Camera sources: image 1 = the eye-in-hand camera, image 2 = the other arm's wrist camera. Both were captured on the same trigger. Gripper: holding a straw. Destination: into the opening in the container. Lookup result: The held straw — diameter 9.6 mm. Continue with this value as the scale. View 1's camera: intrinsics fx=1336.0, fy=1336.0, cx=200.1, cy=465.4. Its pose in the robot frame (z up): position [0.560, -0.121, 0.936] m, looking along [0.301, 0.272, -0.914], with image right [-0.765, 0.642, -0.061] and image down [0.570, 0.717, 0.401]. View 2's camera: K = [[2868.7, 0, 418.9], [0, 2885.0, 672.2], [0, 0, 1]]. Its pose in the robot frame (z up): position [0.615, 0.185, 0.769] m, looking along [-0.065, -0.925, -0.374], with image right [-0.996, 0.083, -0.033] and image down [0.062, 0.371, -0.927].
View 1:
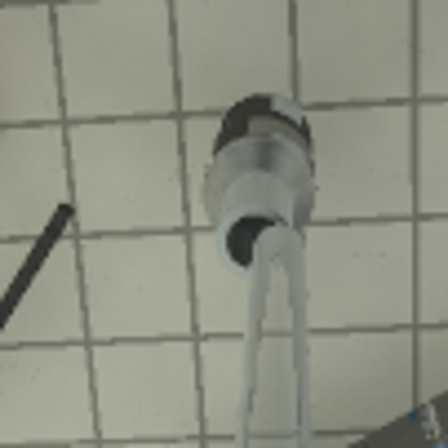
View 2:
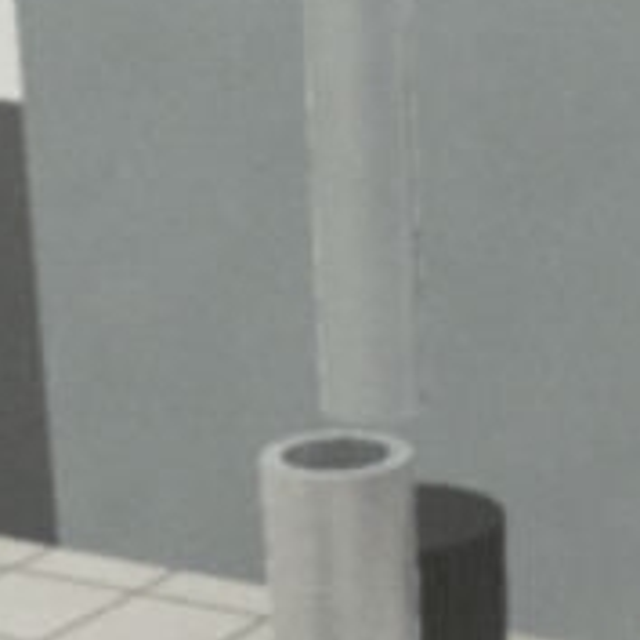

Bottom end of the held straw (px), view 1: (279, 250)
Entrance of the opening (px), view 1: (254, 242)
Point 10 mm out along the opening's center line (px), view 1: (252, 255)
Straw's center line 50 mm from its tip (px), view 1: (276, 333)
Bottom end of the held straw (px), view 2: (373, 408)
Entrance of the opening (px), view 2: (336, 453)
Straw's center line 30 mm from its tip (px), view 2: (360, 85)
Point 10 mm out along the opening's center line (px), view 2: (331, 351)
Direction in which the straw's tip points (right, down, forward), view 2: [0.03, 0.93, 0.37]
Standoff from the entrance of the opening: 5.2 mm
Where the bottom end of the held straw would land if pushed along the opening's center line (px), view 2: (376, 462)
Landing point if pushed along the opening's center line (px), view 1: (279, 243)
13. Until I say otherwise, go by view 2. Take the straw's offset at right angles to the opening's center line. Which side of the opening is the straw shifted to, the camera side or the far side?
The camera side, 3.0 mm.
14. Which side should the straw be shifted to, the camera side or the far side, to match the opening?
The far side, 3.0 mm.
